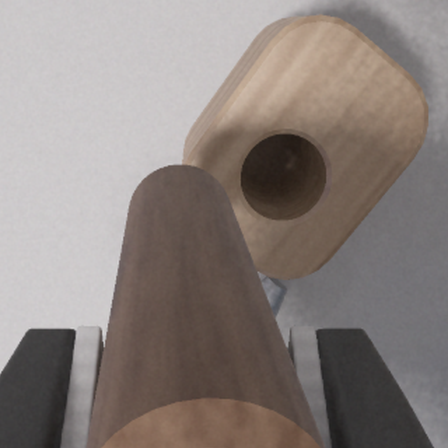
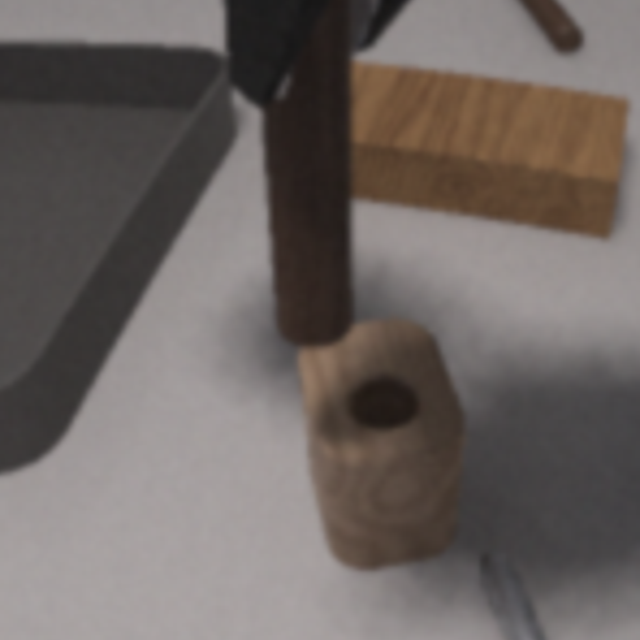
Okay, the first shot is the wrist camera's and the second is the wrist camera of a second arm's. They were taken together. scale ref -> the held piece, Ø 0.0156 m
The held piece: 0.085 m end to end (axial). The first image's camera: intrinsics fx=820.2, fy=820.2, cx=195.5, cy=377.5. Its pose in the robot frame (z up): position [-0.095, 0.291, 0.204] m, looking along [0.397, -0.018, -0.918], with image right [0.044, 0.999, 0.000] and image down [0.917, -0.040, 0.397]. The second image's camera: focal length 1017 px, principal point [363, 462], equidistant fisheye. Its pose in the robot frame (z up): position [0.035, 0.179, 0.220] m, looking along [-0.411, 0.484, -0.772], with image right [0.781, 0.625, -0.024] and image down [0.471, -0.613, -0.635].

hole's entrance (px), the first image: [283, 178]
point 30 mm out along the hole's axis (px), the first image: [302, 211]
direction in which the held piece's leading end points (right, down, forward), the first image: [-0.04, -0.40, 0.92]
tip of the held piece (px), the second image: [315, 329]

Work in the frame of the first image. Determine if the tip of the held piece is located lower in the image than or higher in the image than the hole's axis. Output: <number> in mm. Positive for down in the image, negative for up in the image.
-1

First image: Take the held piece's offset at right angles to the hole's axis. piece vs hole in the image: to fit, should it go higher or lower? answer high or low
low
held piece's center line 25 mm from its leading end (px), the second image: [310, 228]

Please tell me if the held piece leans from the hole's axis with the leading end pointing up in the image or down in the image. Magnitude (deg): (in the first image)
0.1 degrees down

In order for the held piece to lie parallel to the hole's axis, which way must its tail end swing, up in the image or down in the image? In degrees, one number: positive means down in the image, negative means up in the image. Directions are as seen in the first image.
0.1
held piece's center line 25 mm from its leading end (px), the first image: [183, 257]
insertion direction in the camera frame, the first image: [0.00, -0.40, 0.92]

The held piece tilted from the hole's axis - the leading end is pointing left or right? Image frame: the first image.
left

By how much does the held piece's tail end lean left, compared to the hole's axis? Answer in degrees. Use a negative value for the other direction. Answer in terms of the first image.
-2.2
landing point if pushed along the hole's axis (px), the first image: [183, 173]
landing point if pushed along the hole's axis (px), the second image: [324, 446]
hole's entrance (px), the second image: [383, 400]
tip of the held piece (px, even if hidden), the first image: [179, 214]

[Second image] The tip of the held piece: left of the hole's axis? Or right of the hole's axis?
left

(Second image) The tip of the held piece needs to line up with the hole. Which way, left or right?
right
